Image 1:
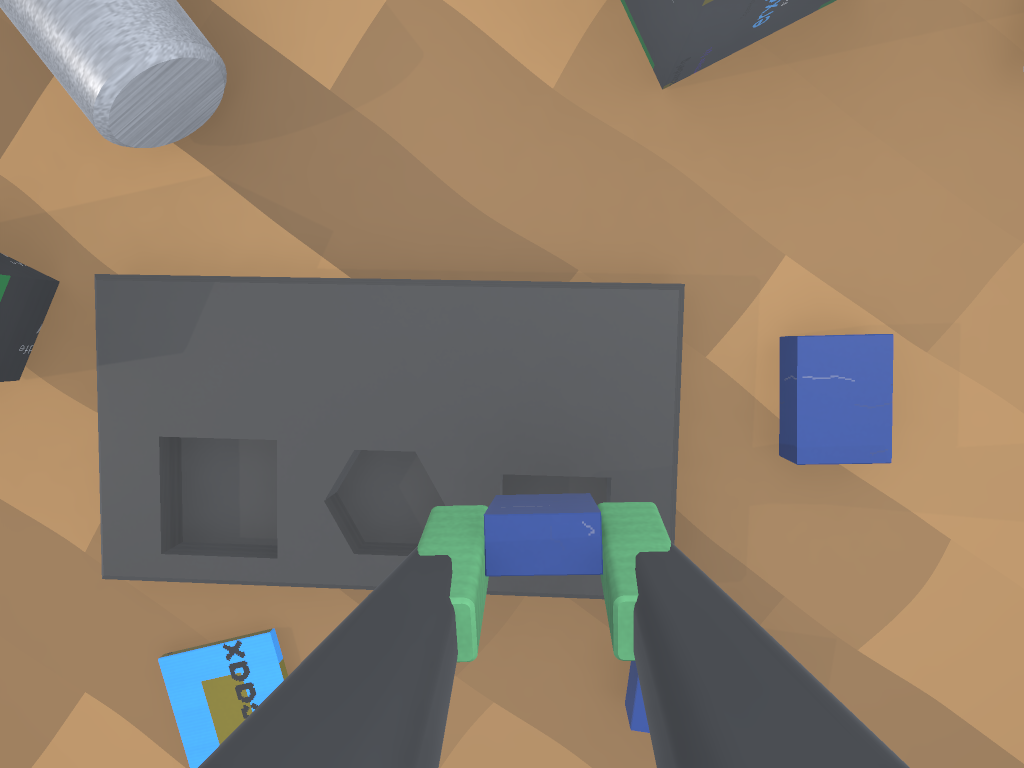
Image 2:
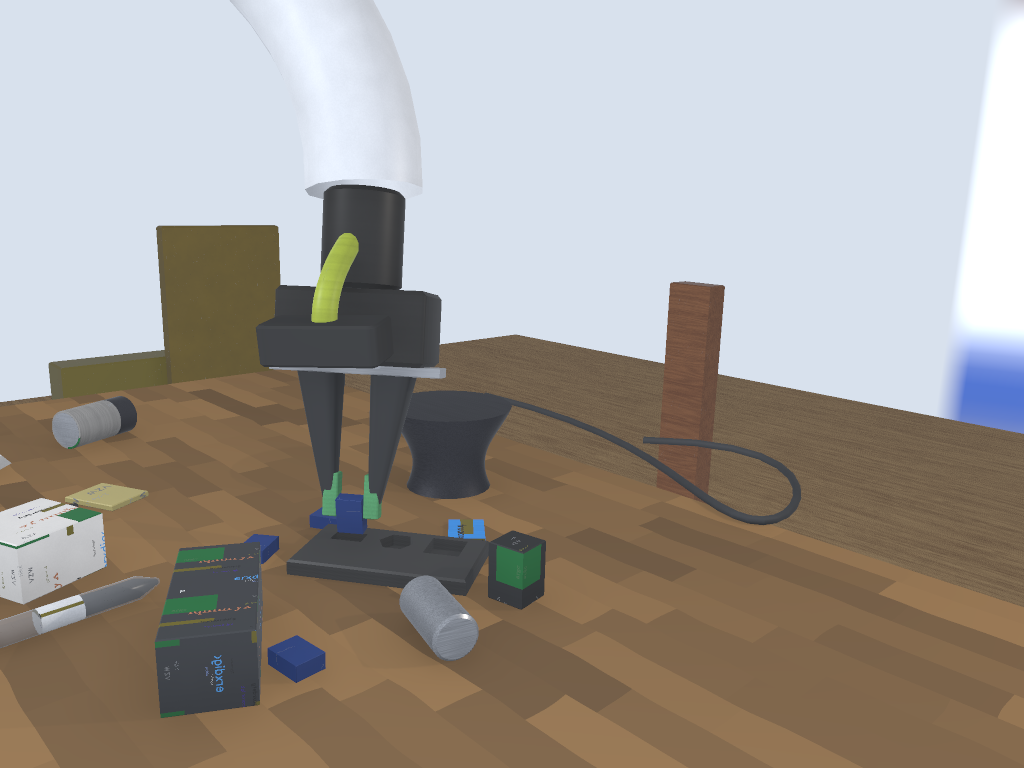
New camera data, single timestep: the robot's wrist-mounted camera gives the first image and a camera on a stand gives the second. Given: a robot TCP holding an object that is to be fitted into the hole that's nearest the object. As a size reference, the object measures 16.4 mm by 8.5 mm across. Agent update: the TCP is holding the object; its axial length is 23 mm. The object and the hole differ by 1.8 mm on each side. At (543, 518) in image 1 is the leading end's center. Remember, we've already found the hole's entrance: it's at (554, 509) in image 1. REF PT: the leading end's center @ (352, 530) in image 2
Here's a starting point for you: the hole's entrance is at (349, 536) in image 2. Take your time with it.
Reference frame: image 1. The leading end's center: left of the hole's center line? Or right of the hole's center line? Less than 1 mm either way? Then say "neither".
left

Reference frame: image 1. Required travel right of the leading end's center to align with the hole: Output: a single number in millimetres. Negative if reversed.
+2.0

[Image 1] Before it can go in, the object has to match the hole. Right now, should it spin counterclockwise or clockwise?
clockwise

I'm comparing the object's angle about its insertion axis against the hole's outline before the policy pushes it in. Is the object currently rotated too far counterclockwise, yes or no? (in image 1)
Yes.

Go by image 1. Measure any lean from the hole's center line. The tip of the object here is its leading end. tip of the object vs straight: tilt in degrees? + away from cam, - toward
+6.9°

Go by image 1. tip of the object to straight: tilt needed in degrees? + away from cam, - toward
-6.9°
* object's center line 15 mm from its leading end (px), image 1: (543, 534)
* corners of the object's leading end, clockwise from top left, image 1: (496, 495), (589, 493), (591, 542), (497, 544)
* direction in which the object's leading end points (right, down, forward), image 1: [0.05, 0.05, 1.00]
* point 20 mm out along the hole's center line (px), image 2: (348, 506)
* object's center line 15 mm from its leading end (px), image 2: (351, 508)
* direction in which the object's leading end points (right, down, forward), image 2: [-0.01, 0.94, 0.34]
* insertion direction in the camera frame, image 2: [-0.03, 0.97, 0.22]
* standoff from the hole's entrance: 4.2 mm
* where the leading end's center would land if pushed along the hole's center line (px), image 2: (352, 536)
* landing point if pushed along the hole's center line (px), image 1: (543, 512)
